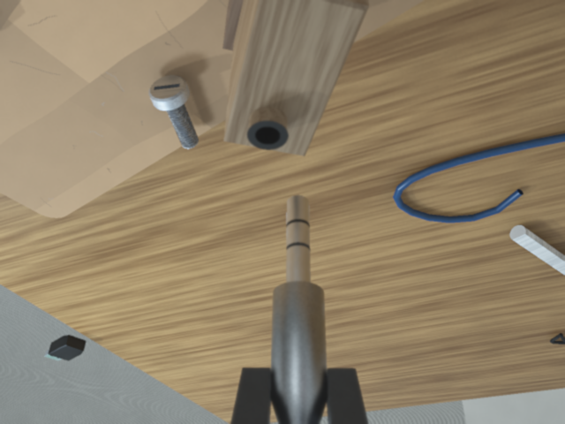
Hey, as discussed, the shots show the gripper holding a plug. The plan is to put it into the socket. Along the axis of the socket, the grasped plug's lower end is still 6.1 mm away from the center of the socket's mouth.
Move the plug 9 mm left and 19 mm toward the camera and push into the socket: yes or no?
Yes. It's already straight, so go ahead.
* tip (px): (297, 199)
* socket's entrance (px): (267, 135)
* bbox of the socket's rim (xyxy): [255, 126, 280, 144]
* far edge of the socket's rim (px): (267, 144)
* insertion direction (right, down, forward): [0.01, -0.80, 0.60]
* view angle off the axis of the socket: 45.7 deg
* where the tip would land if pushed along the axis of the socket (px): (297, 183)
